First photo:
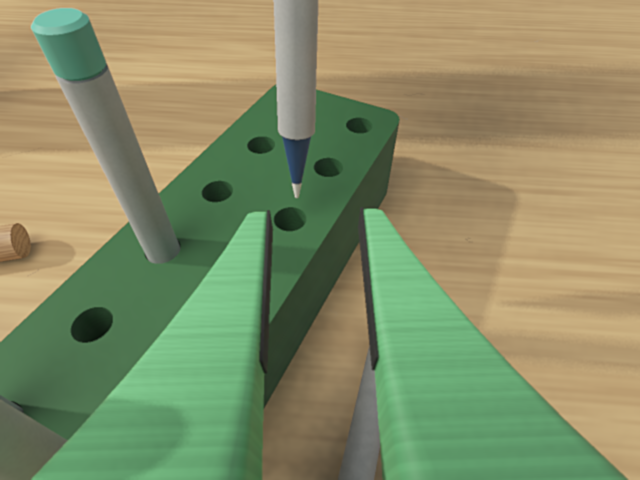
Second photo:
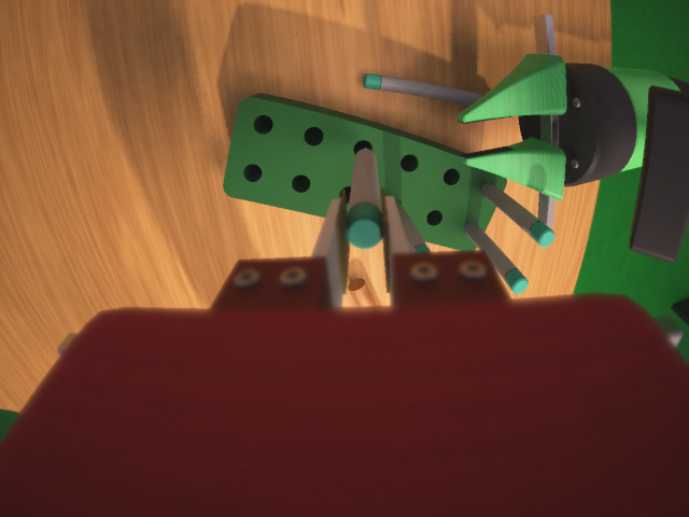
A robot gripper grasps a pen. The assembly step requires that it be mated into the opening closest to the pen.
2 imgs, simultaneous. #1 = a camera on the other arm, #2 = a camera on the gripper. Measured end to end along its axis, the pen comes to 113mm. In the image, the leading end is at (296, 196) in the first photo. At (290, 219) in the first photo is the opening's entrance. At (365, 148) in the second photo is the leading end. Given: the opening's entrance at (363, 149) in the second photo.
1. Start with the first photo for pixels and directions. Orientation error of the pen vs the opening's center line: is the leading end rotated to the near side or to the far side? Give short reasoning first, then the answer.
If it were straight, the pen would be seen about 45° from end-on
It's seen about 54° from end-on
Its back end leans 54 - 45 = 9° to the far side, so its leading end points to the near side
So: Near side
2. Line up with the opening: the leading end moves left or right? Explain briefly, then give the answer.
Leading end at (296, 196), opening at (290, 219)
Gap along the axis ≈ 11.3 mm
Pushed straight in, it lands at (298, 219)
Its miss has a component of 8.0 px right
Scale that way ≈ 2.8 px/mm
Offset = 8.0 / 2.8 = 2.9 mm
So: Left
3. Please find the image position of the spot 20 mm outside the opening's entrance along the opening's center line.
(287, 176)
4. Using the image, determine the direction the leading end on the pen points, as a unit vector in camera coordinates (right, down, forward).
[-0.03, 0.74, 0.67]
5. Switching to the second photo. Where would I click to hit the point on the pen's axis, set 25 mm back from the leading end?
(365, 159)
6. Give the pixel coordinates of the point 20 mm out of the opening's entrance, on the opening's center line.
(368, 157)
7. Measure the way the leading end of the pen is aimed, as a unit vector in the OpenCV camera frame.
[0.04, -0.51, 0.86]
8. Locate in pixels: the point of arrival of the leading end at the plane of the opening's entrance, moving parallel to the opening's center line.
(363, 145)
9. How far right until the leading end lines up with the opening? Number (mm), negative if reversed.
+0.2
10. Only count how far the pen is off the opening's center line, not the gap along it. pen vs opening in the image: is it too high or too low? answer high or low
high
